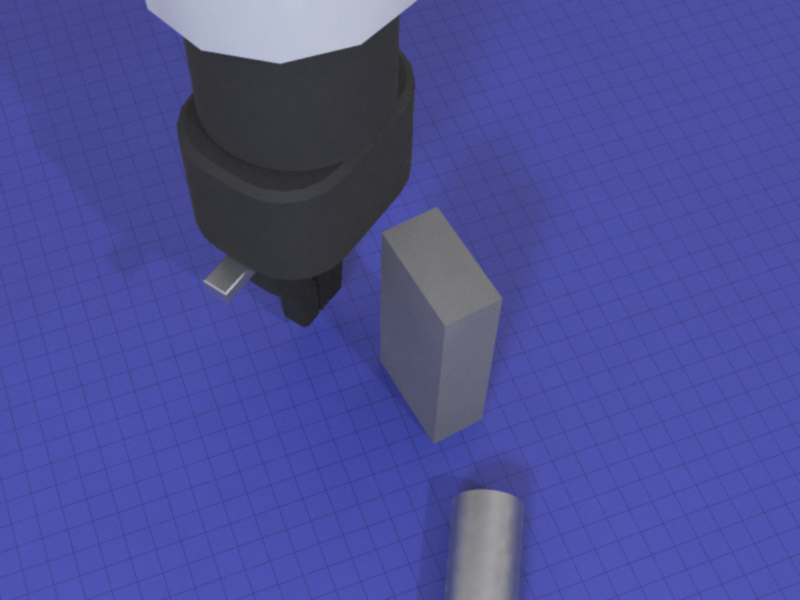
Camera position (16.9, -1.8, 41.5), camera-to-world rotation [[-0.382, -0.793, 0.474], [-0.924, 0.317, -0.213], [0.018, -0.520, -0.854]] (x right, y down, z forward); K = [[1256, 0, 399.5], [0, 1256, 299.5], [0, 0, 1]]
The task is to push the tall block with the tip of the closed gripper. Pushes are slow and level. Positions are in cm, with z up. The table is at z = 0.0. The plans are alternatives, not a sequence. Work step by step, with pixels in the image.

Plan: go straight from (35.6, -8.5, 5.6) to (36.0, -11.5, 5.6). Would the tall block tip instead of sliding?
Center of mass: (435, 332)
Path: (349, 352) to (428, 314)
The push is 5.6 cm up, and the edge of the base is 1.0 cm past the center of mass.
Tipping takes table friction over about 0.2, and most tables have more.
Answer: Yes.

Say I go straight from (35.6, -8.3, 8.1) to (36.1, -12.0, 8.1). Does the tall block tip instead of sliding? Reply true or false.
Center of mass: (435, 332)
Path: (343, 318) to (446, 268)
The push is 8.1 cm up, and the edge of the base is 1.0 cm past the center of mass.
Tipping takes table friction over about 0.1, and most tables have more.
Answer: true
